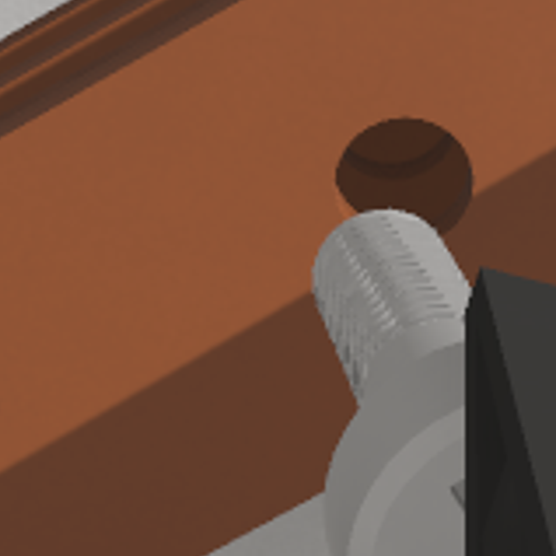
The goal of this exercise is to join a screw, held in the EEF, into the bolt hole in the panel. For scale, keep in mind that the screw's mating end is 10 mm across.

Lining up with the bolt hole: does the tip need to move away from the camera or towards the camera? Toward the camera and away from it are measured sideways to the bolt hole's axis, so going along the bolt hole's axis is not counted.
away
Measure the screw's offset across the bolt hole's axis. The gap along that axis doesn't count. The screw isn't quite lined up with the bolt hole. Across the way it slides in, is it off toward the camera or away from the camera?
toward
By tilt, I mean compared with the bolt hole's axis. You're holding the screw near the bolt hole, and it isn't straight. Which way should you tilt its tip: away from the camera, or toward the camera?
toward
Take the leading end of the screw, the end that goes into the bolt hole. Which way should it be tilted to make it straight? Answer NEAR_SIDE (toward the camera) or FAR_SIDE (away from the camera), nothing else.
NEAR_SIDE
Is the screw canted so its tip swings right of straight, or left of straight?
Left
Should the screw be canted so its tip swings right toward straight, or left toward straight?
Right
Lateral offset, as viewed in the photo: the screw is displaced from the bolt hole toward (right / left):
Left
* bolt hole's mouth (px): [403, 183]
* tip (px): [379, 274]
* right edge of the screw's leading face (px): [446, 262]
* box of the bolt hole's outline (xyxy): [334, 118, 472, 247]
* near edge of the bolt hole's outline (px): [395, 118]
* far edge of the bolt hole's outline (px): [412, 246]
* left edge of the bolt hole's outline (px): [335, 192]
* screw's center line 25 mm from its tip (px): [449, 411]
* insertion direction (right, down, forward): [-0.04, -0.30, 0.95]
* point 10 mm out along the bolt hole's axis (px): [411, 232]
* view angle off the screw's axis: 21.4°
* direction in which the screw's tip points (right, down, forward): [-0.15, -0.22, 0.96]
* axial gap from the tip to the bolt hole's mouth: 23 mm
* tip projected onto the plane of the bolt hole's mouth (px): [365, 154]
